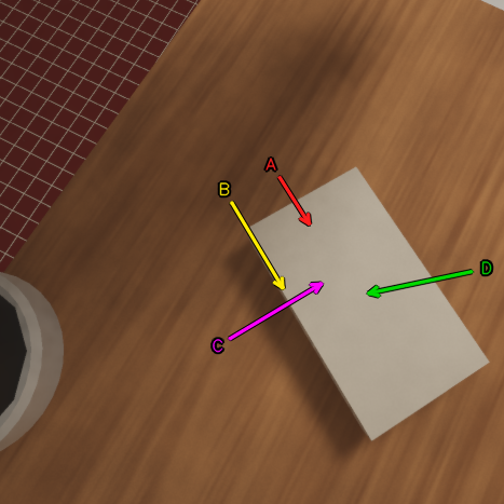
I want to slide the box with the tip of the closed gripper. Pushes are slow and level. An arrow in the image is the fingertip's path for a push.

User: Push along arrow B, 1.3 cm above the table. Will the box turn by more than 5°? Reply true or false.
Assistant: true
